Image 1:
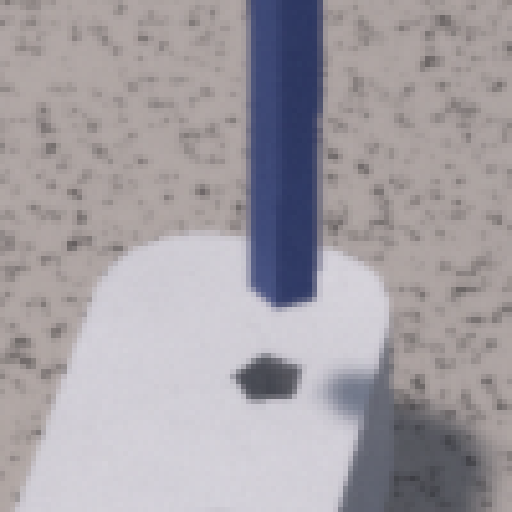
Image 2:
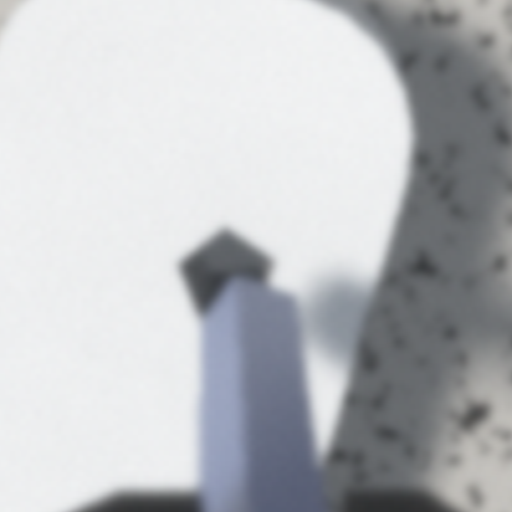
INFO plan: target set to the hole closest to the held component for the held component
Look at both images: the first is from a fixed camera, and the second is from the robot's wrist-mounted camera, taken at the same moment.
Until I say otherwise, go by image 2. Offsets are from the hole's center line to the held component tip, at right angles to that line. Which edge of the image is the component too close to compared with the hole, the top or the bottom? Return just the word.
bottom
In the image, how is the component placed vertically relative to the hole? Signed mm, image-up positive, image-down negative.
-0.8 mm
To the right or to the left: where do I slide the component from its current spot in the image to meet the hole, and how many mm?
To the left, 2.6 mm
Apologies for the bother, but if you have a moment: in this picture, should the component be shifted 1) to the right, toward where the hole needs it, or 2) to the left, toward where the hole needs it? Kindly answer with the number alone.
2
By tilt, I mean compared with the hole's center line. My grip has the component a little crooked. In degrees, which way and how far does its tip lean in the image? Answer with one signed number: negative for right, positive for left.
3°
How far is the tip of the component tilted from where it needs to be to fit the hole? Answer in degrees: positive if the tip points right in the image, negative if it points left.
-3°
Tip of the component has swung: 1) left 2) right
1
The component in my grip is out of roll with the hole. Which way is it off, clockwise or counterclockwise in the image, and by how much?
Counterclockwise, by 16°.
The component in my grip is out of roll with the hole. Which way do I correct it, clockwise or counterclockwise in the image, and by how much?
Clockwise, by 16°.
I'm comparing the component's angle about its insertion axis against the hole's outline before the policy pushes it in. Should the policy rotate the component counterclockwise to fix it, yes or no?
No.
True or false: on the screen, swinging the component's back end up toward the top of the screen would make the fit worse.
False
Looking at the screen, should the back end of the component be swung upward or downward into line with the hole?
upward
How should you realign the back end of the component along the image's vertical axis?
Tilt it up
